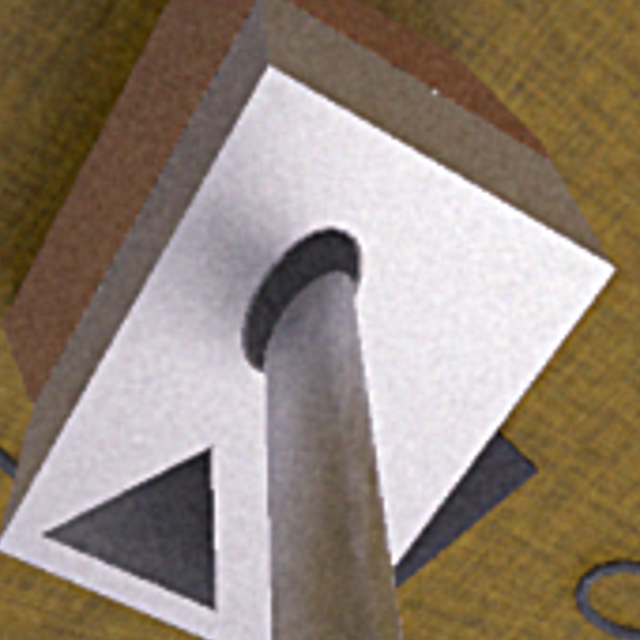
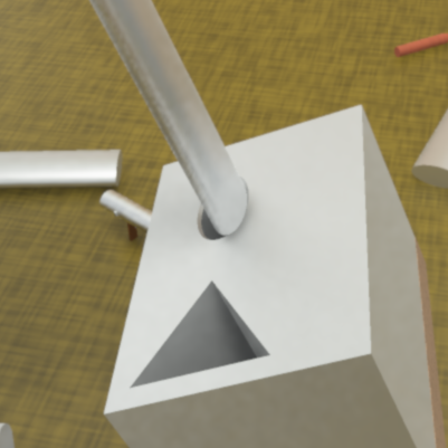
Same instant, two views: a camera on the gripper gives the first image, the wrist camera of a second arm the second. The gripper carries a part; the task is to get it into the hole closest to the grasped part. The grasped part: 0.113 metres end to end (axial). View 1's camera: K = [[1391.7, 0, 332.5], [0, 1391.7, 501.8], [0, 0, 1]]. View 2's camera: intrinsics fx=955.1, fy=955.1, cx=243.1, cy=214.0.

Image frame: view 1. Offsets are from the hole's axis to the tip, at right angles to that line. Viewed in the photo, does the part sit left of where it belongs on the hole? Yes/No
No
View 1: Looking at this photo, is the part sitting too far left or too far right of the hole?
It's sitting too far right.
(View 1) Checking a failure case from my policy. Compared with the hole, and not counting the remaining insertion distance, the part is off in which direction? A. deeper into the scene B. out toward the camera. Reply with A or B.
A
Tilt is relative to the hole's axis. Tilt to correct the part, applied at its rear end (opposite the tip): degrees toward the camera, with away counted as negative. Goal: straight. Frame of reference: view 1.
3.9°
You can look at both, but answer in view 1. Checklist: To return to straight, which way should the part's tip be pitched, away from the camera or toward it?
The tip should be pitched 3.9° away from the camera.
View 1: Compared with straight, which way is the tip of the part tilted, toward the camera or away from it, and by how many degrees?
Toward the camera, 3.9°
